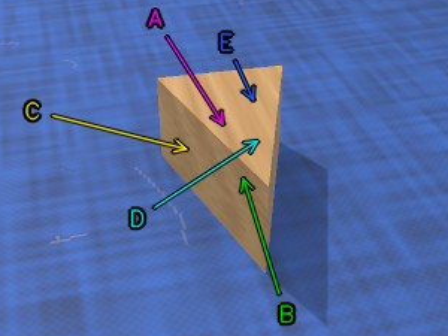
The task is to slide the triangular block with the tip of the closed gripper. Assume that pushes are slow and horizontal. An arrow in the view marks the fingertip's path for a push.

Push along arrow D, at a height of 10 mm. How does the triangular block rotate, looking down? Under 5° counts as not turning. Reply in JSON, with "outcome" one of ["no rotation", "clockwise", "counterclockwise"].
{"outcome": "counterclockwise"}
